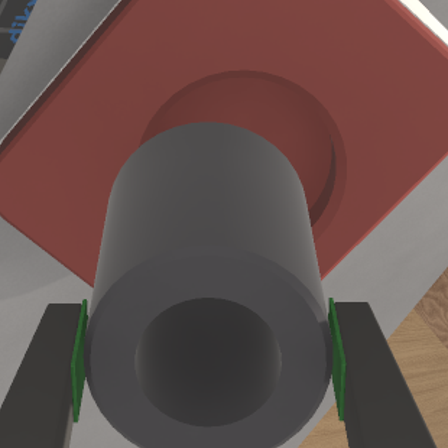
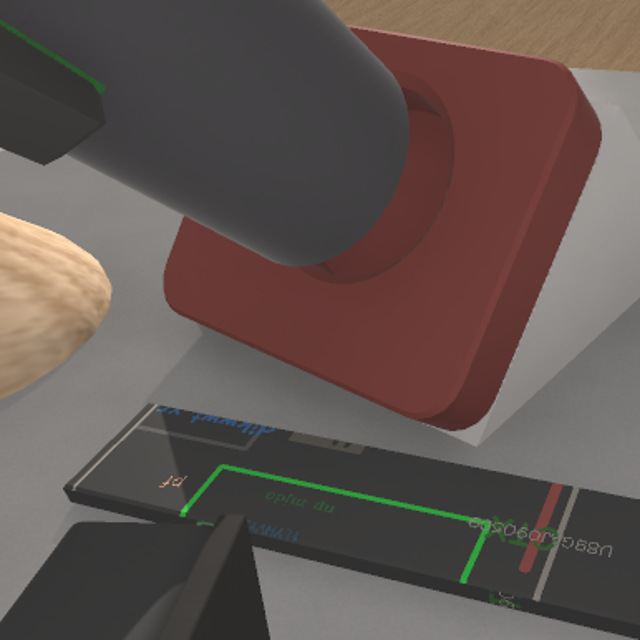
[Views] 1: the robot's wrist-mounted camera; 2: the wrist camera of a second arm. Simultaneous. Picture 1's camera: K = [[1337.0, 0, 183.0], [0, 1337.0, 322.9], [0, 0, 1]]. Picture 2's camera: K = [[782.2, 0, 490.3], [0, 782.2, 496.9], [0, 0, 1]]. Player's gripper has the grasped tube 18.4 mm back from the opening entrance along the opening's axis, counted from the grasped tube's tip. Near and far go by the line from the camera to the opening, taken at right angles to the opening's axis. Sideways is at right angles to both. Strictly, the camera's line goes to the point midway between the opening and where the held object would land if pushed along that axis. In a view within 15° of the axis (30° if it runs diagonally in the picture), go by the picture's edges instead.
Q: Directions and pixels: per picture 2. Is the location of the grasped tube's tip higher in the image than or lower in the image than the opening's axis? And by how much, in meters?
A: 0.002 m lower
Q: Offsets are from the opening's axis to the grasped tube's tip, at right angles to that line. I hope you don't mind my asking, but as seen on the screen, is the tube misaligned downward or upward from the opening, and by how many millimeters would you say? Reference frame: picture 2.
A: Downward, 2 mm
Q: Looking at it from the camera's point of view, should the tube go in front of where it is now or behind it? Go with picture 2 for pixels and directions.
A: behind
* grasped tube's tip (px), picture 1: (207, 217)
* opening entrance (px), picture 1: (241, 174)
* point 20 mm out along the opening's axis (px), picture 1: (245, 210)
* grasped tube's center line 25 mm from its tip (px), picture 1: (207, 271)
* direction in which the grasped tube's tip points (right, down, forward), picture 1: [0.01, -0.45, 0.89]
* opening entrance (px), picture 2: (359, 177)
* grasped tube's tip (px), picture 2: (314, 157)
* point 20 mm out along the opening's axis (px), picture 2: (290, 124)
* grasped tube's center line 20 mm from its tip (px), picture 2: (229, 94)
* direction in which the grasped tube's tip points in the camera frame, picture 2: [0.43, 0.08, 0.90]
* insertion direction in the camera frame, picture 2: [0.44, 0.09, 0.89]
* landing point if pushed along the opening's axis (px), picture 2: (375, 203)
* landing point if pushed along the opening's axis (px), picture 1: (205, 184)
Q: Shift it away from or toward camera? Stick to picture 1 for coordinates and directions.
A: Toward
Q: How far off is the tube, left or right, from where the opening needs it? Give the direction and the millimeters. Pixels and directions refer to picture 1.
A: 7 mm left
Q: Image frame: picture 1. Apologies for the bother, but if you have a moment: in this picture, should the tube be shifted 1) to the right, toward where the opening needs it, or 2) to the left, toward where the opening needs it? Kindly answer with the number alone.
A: 1
